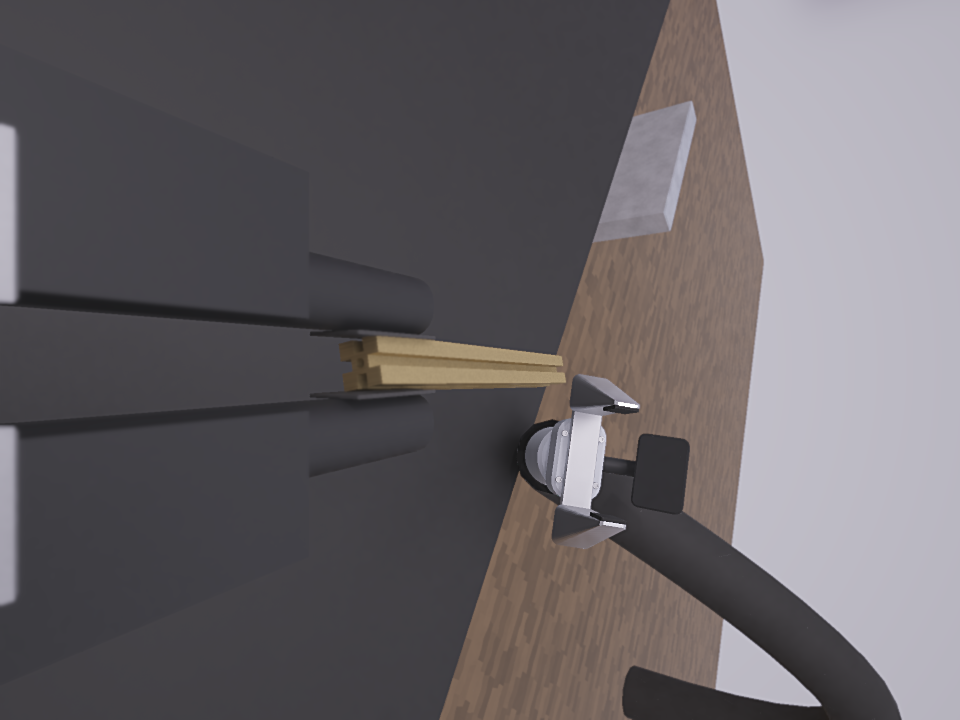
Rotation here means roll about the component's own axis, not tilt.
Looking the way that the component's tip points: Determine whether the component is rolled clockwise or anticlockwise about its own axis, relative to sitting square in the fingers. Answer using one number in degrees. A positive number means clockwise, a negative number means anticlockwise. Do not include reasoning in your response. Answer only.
-11
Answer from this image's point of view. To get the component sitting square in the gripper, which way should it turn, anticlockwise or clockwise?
clockwise
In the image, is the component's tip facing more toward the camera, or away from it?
away
